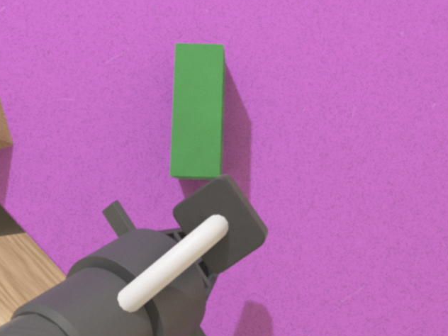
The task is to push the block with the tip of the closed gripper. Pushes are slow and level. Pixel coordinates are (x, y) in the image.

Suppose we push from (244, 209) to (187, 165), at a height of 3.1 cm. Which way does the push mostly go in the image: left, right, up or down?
left

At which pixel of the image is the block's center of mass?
(199, 114)

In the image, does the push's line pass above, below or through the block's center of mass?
Below it

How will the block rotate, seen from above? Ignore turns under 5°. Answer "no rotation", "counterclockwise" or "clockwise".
clockwise
